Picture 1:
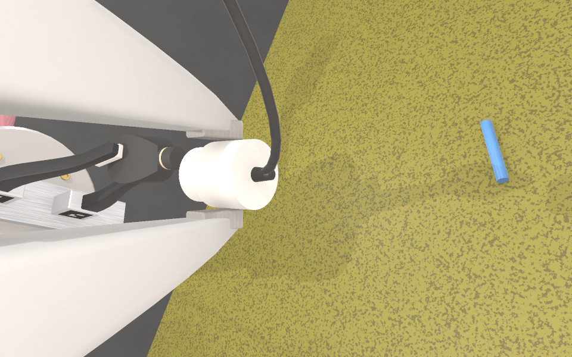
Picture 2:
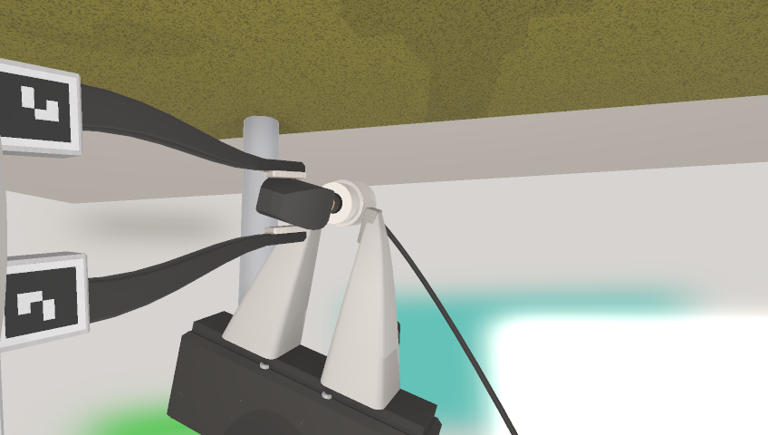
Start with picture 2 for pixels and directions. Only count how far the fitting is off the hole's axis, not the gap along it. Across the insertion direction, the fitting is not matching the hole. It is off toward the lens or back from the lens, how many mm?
Toward the lens, 6.0 mm.
